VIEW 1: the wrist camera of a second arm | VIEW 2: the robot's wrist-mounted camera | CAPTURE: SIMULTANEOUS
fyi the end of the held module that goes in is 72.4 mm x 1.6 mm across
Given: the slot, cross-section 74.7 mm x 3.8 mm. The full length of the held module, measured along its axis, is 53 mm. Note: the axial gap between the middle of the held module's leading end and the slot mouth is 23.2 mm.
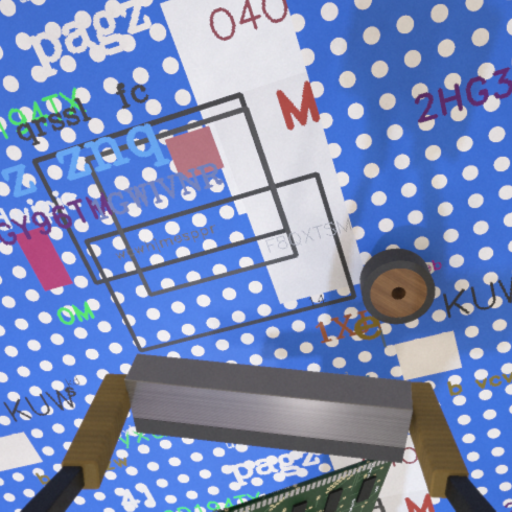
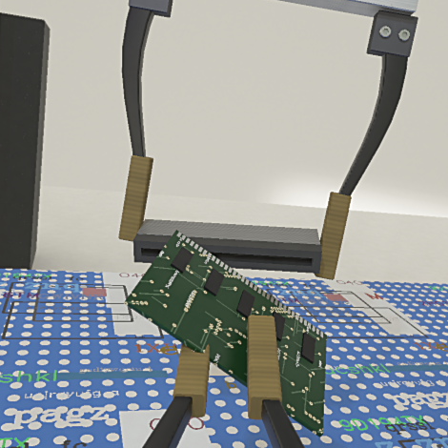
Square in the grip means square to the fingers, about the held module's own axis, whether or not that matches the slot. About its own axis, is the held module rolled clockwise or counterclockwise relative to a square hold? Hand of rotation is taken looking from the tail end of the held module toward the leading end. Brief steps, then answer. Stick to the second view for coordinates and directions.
Across its leading end, its midline runs from x=178, y=233 to x=322, y=333
Square in the fingers, that would run from x=166, y=273 to x=341, y=295
So it's rolled about 32° clockwise
Answer: clockwise
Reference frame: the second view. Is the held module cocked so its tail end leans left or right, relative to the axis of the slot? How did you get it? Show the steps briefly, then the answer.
Leading end at x=251, y=283
50 mm back along its center line: x=226, y=363
If it were straight, that would be at x=246, y=366
The difference has a component of 20.2 px left
At about 3.28 px/mm, that's 20.2 / 3.28 = 6.2 mm
Its tail end leans asin(6.2 / 50) = 7° that way, so its leading end points right
Answer: left
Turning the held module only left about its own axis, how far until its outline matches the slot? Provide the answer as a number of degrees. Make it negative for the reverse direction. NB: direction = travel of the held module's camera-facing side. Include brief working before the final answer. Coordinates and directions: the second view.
Across its leading end, its midline runs from x=178, y=233 to x=322, y=333
Matched to the slot, that would run from x=166, y=273 to x=341, y=295
So it's rolled about 32° right
Answer: 32
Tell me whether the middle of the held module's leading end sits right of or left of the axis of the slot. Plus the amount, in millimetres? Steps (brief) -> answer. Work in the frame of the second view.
Leading end at x=251, y=283, slot at x=226, y=257
Gap along the axis ≈ 23.2 mm
Pushed straight in, it lands at x=253, y=256
Its miss has a component of 26.4 px right
Scale that way ≈ 2.31 px/mm
Offset = 26.4 / 2.31 = 11.4 mm
Answer: 11.4 mm right
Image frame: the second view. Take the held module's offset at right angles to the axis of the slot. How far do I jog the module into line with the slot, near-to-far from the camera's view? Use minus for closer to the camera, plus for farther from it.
+1.6 mm
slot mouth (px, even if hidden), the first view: x=268, y=432
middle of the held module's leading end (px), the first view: x=303, y=483
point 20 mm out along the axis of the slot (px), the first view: x=269, y=471
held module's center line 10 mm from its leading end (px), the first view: x=299, y=500
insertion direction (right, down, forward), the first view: [0.00, -0.81, -0.58]
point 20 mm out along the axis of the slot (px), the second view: x=222, y=280
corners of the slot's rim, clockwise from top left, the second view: x=141, y=247, x=313, y=258, x=312, y=266, x=141, y=255
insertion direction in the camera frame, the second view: [0.06, -0.37, 0.93]
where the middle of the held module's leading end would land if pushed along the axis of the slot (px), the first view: x=305, y=439
